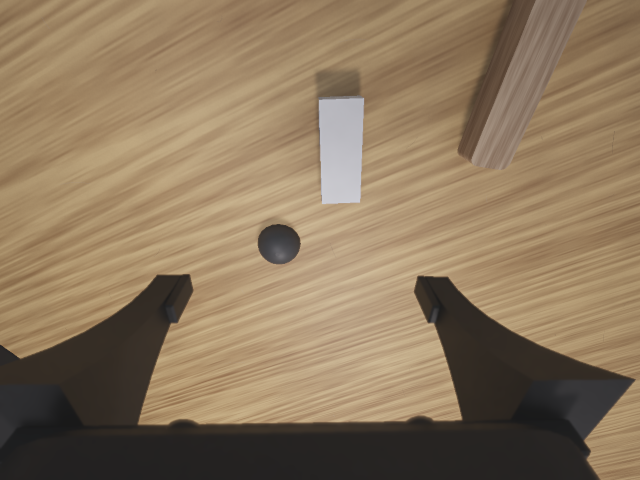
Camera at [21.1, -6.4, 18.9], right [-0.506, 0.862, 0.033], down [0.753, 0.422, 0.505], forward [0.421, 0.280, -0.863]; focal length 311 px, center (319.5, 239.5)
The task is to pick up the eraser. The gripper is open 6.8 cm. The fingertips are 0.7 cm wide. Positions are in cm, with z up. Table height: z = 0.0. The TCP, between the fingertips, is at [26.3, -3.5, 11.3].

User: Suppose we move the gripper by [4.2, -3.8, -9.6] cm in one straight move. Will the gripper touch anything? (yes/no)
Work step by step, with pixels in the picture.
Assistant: Path of the gripper's tip: [305, 282] to [216, 206]
Height above the table: 11.3 cm to 1.7 cm
Nothing is in the way.
Answer: no
